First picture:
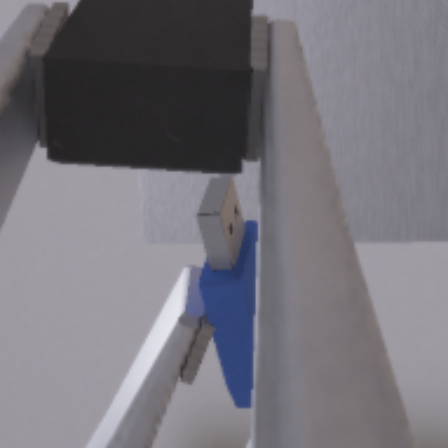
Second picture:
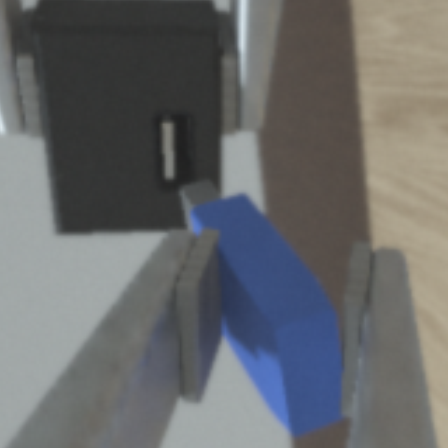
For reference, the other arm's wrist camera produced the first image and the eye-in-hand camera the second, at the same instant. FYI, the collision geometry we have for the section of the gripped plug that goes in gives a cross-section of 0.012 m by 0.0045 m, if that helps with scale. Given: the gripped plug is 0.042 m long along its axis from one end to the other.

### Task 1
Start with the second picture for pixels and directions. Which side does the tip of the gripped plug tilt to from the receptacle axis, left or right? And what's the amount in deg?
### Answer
left, 15°

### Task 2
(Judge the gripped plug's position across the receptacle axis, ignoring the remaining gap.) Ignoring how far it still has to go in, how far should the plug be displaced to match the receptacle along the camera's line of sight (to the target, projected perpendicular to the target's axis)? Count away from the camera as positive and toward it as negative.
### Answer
-2.9 mm

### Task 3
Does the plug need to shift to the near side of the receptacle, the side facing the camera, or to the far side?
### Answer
near

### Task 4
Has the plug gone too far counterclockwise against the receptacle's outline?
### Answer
Yes

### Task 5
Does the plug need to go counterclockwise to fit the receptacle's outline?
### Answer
No

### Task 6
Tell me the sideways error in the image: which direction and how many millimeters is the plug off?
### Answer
Right, 3.1 mm
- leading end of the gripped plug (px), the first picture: [214, 194]
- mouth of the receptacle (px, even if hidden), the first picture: [198, 111]
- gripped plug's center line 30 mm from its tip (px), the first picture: [248, 326]
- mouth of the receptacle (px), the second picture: [174, 152]
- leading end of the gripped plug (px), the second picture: [200, 217]
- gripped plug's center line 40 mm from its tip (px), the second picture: [306, 365]
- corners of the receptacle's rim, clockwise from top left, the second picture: [155, 115], [189, 115], [192, 187], [159, 188]
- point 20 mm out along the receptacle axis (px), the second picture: [178, 209]
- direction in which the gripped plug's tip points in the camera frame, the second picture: [-0.46, -0.49, 0.74]
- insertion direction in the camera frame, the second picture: [-0.22, -0.53, 0.82]
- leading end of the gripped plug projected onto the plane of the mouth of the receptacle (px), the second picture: [195, 167]
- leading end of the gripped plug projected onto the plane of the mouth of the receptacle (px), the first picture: [219, 105]

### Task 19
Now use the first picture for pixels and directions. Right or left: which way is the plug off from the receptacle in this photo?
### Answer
It's off to the right.
